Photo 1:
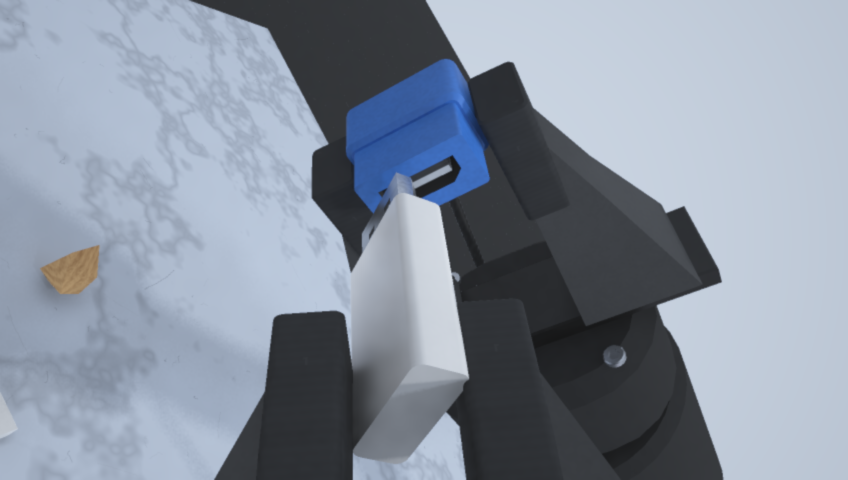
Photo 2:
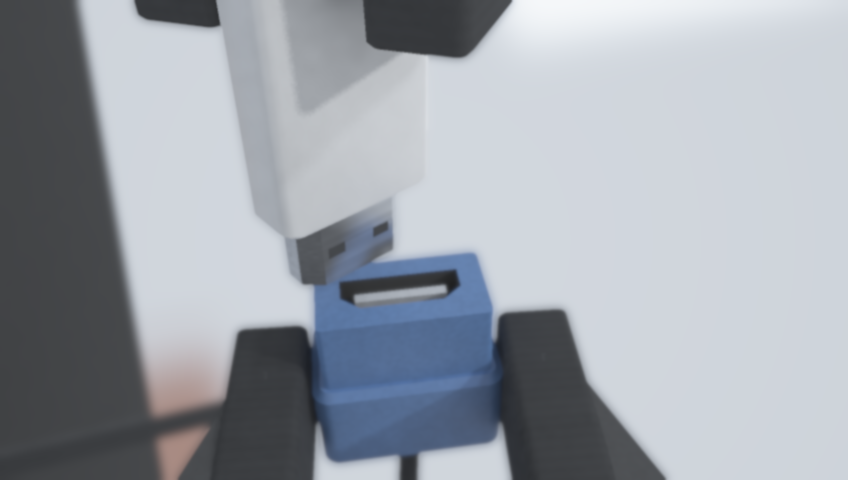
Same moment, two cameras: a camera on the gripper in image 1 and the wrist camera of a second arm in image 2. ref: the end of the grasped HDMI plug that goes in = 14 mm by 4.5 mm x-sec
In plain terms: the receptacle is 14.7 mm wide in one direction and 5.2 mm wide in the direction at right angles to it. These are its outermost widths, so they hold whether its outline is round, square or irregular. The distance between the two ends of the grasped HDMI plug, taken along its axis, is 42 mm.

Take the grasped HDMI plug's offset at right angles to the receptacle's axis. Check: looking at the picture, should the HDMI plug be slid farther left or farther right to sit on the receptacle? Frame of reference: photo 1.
Farther right
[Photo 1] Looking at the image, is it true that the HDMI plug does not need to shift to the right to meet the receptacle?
No
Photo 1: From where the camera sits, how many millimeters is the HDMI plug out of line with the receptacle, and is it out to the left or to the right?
5.7 mm, to the left
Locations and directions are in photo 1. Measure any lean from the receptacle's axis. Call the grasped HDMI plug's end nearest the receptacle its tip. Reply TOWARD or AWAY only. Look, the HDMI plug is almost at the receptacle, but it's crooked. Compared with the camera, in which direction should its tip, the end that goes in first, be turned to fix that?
TOWARD
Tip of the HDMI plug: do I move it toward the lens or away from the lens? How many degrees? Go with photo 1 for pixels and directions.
Toward the lens, 2°
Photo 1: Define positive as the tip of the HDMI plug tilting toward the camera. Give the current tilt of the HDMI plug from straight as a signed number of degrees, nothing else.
-2
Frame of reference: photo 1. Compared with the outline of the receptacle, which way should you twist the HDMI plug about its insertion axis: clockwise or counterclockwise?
Twist it clockwise.
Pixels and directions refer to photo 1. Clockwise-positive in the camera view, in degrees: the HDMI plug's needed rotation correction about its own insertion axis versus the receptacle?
34°
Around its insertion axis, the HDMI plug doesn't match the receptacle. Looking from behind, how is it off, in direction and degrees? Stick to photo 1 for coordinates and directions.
Counter-clockwise by 34°
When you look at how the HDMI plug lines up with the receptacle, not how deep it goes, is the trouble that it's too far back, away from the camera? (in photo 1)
Yes
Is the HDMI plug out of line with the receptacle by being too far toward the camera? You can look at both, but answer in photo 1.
No
